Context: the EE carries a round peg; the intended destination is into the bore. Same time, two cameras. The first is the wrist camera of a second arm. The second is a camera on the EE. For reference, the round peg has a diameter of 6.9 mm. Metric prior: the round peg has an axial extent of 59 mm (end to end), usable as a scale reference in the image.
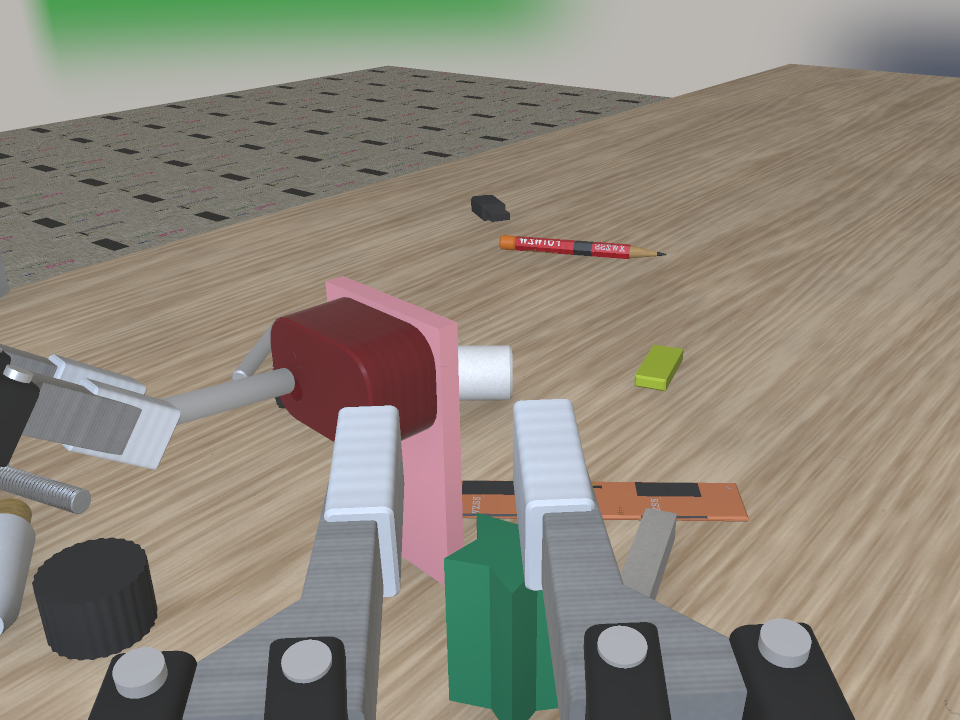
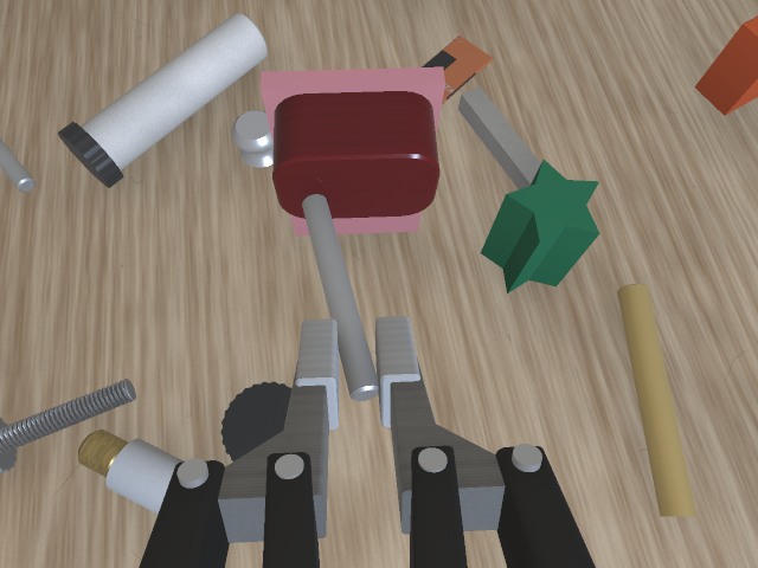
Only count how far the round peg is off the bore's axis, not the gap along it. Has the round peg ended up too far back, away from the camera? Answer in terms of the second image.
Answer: No
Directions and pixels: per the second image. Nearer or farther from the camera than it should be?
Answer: nearer
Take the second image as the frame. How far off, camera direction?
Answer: 3 mm too close to the camera.
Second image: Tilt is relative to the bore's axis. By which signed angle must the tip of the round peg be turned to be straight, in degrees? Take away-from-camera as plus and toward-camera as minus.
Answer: -12°
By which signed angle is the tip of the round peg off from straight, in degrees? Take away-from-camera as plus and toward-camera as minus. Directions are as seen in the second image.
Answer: +12°
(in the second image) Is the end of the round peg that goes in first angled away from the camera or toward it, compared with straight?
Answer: away
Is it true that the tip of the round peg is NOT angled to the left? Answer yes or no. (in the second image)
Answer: no
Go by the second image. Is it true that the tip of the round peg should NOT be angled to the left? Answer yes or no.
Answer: yes
